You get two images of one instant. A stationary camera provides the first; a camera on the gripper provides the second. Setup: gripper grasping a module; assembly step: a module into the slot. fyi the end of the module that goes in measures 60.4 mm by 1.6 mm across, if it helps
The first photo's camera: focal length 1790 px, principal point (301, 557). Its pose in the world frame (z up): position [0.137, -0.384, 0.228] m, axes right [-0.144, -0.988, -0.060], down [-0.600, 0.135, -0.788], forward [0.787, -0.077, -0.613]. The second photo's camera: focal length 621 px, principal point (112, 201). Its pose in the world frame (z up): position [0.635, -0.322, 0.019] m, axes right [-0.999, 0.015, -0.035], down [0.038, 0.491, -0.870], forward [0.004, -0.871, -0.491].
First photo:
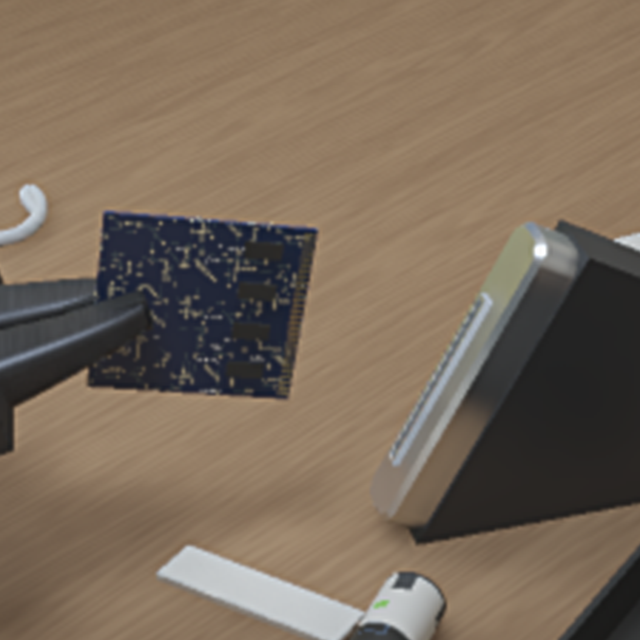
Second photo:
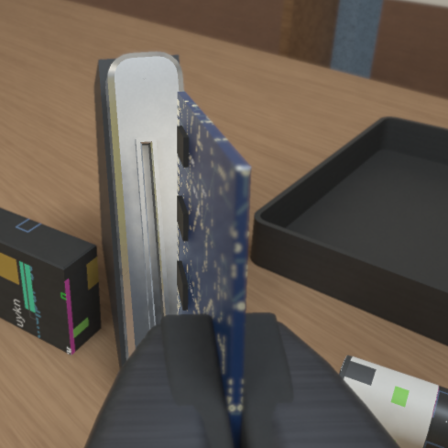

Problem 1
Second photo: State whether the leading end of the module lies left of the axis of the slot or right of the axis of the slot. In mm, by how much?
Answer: 1 mm left

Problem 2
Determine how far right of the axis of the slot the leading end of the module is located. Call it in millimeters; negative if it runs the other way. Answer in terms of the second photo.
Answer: -1

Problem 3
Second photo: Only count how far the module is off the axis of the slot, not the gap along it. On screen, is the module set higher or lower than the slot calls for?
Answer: higher

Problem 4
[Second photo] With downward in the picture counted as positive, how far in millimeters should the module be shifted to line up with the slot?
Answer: +6 mm

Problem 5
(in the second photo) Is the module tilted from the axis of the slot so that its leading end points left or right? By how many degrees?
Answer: 4 degrees right

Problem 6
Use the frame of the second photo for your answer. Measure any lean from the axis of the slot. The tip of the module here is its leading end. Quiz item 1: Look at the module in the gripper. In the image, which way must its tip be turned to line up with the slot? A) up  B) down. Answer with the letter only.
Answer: B

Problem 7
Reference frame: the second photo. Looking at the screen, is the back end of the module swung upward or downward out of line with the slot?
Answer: downward

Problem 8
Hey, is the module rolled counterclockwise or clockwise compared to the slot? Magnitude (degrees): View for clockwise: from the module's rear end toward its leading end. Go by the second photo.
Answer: 2 degrees clockwise

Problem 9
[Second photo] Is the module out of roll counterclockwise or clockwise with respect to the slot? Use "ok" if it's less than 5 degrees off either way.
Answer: ok

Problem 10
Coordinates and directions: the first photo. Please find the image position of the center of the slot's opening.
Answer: (434, 379)

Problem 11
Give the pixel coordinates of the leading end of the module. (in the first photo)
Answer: (302, 316)

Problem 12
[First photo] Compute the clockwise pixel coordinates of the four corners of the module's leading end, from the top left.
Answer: (317, 230), (318, 233), (289, 397), (288, 394)

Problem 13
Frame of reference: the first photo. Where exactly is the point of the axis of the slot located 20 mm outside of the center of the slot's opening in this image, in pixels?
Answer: (382, 362)

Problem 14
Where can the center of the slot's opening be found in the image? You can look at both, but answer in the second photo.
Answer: (154, 244)

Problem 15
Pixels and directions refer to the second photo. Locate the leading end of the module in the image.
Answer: (180, 229)

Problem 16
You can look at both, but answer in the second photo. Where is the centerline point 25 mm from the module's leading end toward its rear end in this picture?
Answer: (194, 276)

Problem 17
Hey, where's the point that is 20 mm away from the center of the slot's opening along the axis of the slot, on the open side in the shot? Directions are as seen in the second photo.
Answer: (163, 248)

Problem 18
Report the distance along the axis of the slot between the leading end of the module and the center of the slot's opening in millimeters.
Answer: 52 mm

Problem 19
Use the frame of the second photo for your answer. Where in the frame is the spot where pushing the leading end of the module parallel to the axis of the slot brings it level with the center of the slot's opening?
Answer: (151, 224)

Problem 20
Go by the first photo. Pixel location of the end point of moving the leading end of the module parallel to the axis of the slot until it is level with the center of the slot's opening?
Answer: (443, 363)
